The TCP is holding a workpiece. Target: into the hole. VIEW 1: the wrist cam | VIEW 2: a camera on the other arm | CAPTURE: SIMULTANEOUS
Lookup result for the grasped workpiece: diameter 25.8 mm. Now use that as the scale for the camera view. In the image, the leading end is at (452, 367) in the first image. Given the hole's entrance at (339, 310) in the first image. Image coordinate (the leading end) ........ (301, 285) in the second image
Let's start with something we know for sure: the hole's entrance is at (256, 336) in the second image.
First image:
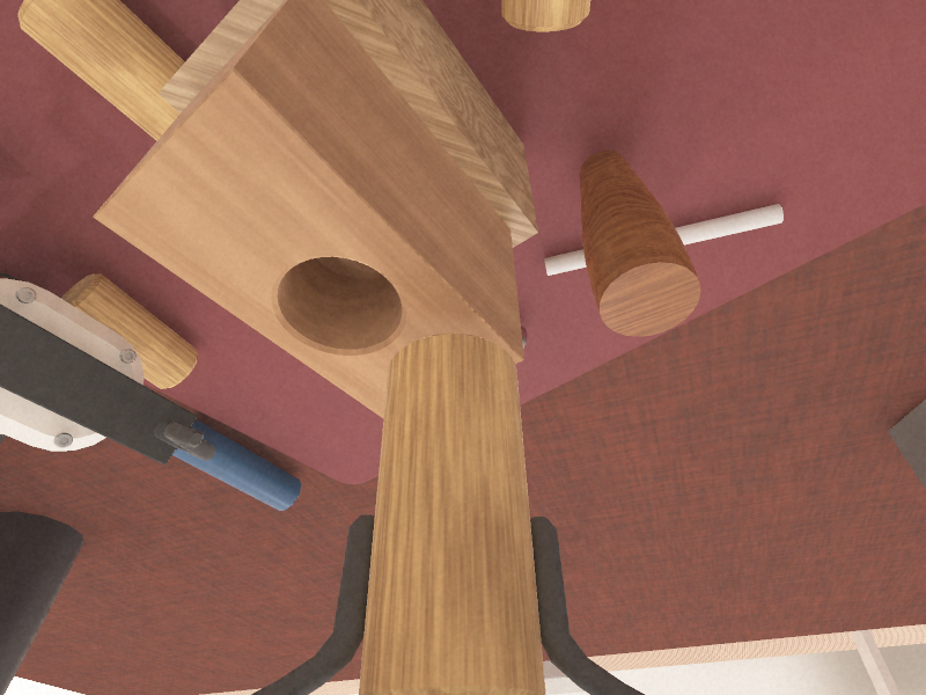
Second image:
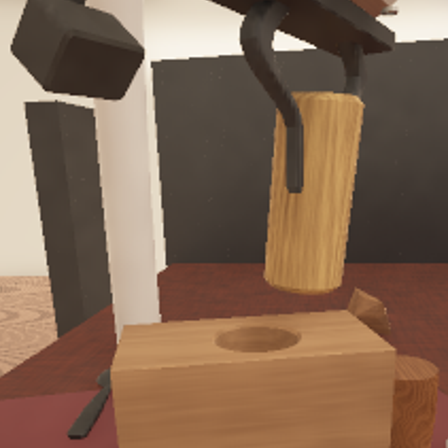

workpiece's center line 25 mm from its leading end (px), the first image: (452, 482)
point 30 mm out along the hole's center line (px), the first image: (312, 426)
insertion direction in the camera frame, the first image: [0.00, -0.73, 0.69]
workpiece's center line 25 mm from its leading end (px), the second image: (309, 210)
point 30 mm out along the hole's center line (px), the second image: (254, 240)
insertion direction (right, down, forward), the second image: [0.03, 0.95, 0.30]
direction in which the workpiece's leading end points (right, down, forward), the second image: [-0.05, 0.94, 0.33]
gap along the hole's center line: 11.7 mm
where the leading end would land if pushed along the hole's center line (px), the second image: (301, 318)
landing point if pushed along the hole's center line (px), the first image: (453, 327)
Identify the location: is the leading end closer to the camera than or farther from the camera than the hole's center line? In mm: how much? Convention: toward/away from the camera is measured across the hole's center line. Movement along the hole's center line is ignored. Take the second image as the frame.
19.4 mm farther
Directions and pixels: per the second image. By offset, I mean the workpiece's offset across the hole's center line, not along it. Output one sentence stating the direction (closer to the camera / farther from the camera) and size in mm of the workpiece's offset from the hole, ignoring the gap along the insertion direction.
The workpiece is 19.4 mm farther from the camera.
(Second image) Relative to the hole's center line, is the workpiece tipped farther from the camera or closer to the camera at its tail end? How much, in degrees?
2° closer
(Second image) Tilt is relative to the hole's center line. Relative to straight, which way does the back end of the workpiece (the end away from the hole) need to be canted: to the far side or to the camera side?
Far side
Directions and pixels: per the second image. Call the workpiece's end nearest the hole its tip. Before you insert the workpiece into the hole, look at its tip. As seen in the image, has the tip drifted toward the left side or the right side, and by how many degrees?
The left side, 5 degrees
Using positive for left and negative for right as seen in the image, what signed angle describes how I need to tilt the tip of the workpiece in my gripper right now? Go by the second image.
-5°
